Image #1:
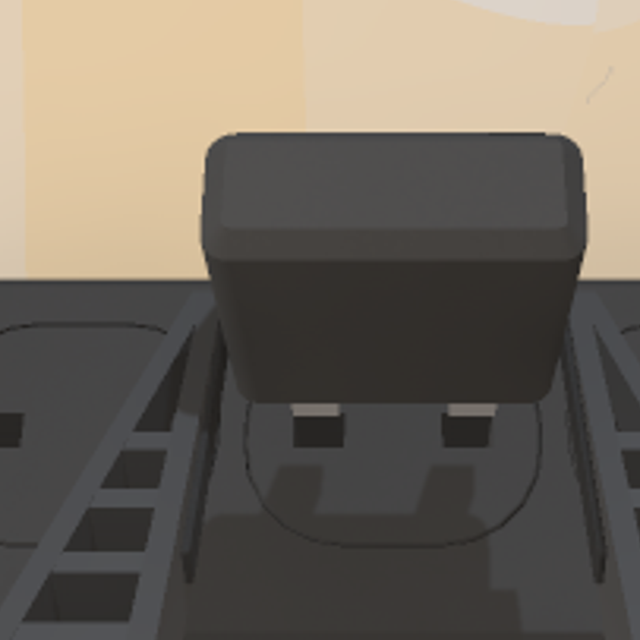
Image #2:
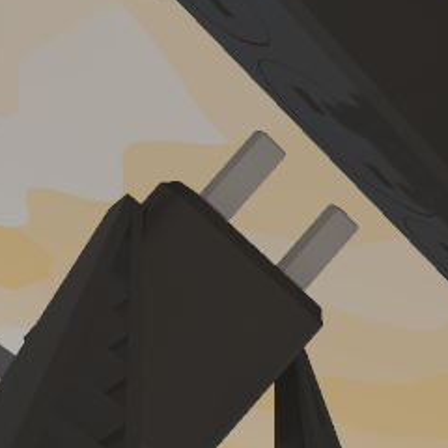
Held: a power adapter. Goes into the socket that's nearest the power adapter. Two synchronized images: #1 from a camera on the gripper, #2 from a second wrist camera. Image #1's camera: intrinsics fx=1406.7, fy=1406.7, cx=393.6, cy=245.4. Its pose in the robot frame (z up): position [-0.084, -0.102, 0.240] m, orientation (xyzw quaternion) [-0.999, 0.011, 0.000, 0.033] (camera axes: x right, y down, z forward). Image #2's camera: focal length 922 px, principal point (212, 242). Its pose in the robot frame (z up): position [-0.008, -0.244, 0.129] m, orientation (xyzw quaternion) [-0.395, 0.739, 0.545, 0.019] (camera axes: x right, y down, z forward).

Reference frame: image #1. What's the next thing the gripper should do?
It's lined up and straight, so guide it straight in.
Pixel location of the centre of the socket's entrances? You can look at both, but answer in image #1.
(393, 430)
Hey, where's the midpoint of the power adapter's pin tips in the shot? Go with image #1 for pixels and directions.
(394, 404)
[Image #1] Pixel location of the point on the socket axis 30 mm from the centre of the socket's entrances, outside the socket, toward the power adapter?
(393, 345)
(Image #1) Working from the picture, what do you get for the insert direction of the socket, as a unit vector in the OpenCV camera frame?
[0.00, 0.48, 0.88]
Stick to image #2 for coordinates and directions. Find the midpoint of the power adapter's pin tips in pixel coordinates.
(309, 178)
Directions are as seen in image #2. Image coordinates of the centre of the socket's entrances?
(345, 139)
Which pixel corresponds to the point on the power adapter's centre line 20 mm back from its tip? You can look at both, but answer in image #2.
(240, 258)
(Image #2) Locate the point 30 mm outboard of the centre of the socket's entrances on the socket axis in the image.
(241, 258)
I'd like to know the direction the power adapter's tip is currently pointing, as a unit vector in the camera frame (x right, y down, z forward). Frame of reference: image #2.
[0.66, -0.75, 0.02]
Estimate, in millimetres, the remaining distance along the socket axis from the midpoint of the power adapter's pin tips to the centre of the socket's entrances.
10.1 mm
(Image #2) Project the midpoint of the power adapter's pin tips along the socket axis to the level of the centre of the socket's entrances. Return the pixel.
(344, 139)
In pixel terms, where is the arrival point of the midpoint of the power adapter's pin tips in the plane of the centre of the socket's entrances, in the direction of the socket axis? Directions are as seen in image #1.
(394, 430)
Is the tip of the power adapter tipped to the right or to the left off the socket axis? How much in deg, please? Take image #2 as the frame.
0.0 degrees
